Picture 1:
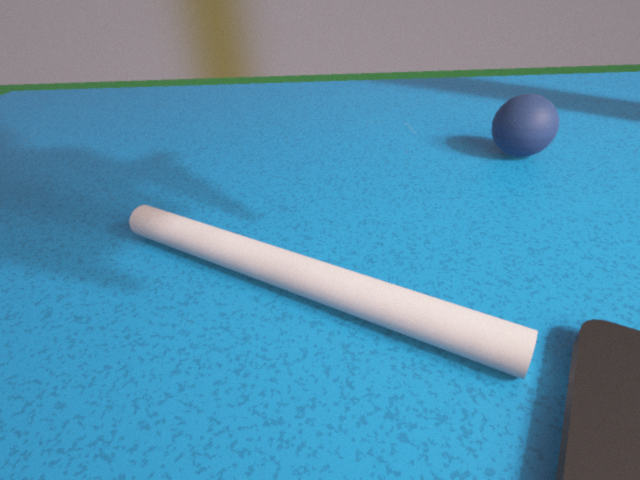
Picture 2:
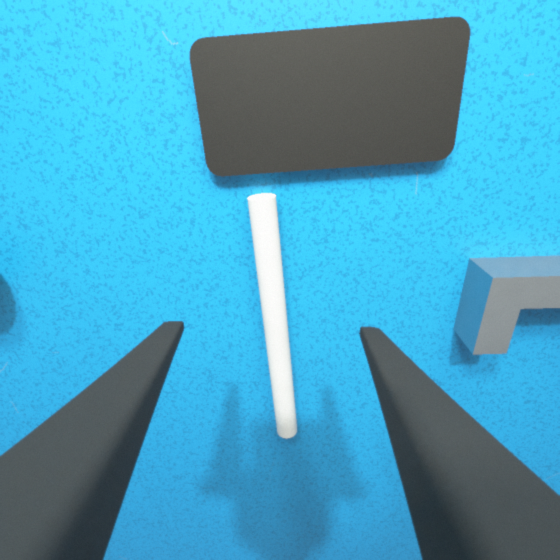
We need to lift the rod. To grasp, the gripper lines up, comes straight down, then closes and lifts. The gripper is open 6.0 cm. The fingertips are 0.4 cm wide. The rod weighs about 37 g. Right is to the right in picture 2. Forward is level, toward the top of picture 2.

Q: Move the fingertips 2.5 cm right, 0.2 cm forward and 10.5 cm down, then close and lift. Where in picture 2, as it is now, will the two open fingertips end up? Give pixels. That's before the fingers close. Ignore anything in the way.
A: [267, 224] and [366, 227]

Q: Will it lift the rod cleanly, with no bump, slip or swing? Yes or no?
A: No

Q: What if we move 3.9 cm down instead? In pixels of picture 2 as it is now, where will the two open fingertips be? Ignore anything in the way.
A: [205, 275] and [341, 280]

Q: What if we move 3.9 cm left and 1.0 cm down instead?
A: [84, 309] and [248, 314]

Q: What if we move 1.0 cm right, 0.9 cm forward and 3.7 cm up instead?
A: [183, 380] and [434, 387]

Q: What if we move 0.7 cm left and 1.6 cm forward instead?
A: [155, 284] and [342, 289]

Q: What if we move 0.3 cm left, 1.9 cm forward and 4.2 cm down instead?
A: [195, 230] and [337, 235]

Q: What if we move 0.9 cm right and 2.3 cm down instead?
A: [220, 292] and [370, 297]

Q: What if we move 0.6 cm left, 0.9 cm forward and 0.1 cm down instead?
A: [162, 299] and [343, 305]

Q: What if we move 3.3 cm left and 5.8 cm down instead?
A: [145, 258] and [269, 262]
